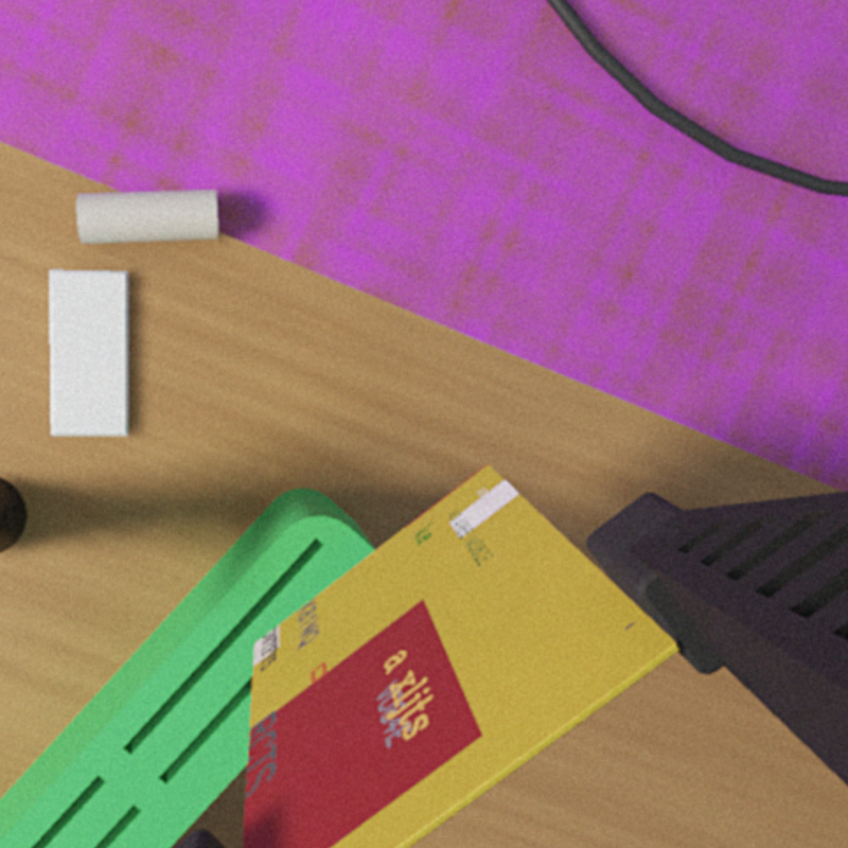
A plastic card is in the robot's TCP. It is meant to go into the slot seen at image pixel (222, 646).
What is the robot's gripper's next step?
Tilt the plastic card's tail end 4.6 degrees right and 2.8 degrees to the near side, pivoting on its tip. Turn it 8.4 degrees counterclockwise, as seen from its tail end. Move the plastic card 31.4 mm left and 10.9 mm to the far side. Then push it straight in.
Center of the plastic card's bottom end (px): [370, 556]
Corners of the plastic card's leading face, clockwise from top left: [260, 638], [481, 468], [484, 472], [263, 642]
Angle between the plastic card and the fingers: 0.0 degrees
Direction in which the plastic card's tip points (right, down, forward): [-0.01, -0.17, 0.98]
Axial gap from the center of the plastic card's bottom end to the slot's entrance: 9.2 mm
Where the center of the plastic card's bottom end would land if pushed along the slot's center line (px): [363, 545]
